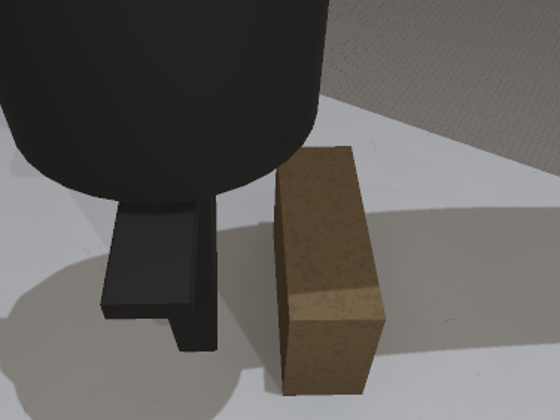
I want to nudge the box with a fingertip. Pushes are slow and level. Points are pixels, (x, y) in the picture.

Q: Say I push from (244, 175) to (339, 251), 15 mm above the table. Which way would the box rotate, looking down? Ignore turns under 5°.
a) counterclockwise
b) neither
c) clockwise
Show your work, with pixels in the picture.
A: In the picture, it goes mostly right.
The center of mass is at (318, 266). Projected to the push's height, it's at (315, 284).
The push's line passes above the center of mass.
Pushing right, above the center of mass, turns it clockwise.
Answer: c
